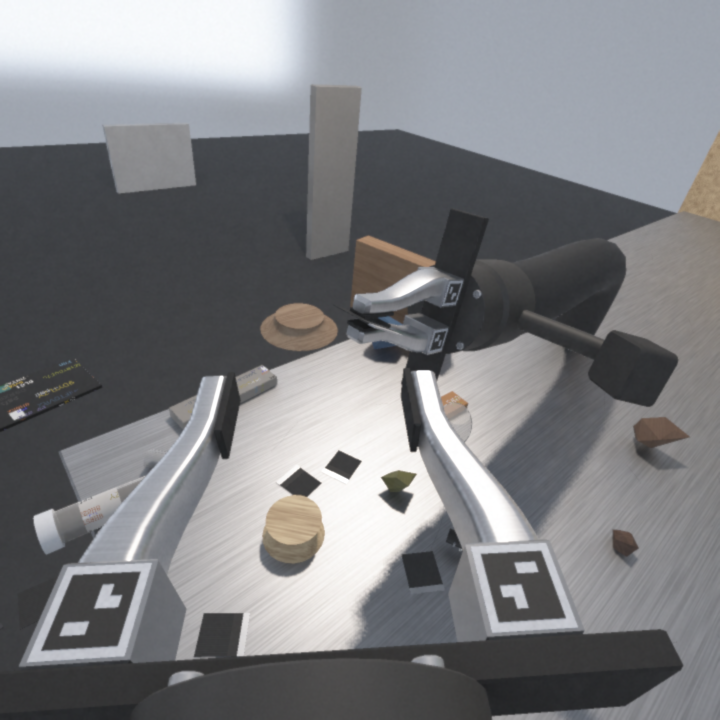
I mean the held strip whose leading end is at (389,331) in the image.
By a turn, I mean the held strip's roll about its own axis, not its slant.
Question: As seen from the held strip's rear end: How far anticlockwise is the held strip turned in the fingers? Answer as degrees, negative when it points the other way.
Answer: 17
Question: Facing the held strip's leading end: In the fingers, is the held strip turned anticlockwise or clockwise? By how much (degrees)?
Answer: 17° clockwise
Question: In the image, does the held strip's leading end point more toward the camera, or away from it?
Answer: Toward
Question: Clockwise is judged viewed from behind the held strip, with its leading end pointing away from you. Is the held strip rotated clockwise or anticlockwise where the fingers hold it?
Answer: Anticlockwise
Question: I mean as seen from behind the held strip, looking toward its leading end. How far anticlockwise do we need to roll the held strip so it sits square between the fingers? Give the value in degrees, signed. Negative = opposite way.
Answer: -17
